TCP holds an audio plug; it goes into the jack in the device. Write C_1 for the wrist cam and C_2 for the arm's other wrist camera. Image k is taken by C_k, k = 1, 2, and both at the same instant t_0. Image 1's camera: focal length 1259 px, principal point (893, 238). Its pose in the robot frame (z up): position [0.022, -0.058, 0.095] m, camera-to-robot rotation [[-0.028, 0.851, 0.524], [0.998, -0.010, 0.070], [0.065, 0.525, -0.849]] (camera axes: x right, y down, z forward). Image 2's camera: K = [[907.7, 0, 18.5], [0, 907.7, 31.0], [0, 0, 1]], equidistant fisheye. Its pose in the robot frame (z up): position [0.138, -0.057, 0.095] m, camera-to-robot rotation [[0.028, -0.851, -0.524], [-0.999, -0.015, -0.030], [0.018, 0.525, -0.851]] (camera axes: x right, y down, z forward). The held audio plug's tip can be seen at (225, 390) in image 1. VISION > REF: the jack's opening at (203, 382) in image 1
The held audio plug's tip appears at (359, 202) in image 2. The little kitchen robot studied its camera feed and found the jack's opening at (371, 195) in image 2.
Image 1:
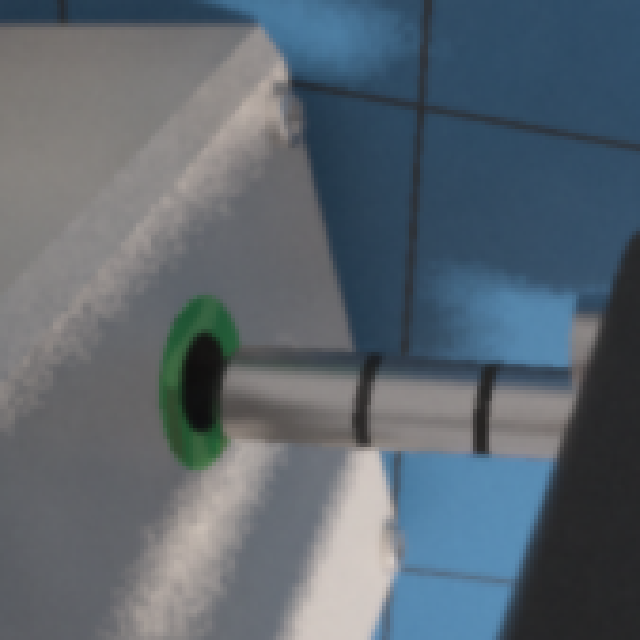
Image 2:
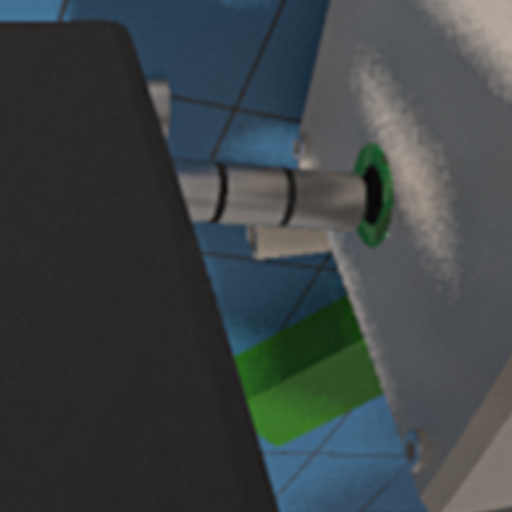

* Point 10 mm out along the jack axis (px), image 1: (357, 379)
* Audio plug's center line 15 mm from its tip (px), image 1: (460, 406)
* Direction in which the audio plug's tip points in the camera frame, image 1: [-0.99, -0.09, -0.13]
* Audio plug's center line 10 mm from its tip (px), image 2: (275, 196)
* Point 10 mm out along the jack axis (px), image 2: (286, 197)
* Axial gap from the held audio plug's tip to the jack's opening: 1.8 mm
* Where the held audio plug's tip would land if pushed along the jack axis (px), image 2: (374, 201)
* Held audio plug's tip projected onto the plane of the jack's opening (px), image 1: (197, 391)
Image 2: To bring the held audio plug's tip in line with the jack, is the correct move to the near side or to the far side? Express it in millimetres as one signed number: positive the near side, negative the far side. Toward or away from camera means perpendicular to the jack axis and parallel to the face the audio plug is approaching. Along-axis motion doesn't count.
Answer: -0.7
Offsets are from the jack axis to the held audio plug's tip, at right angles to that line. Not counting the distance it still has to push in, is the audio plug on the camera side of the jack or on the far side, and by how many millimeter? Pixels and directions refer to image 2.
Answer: On the camera side, 0.7 mm.
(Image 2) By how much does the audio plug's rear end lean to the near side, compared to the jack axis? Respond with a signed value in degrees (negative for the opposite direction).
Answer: +4.5
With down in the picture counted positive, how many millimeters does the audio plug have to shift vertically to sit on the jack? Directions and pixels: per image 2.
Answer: -0.7 mm
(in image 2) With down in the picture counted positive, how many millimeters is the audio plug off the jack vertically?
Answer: 0.7 mm
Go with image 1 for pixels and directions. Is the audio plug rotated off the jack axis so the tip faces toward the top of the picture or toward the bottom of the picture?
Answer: Up
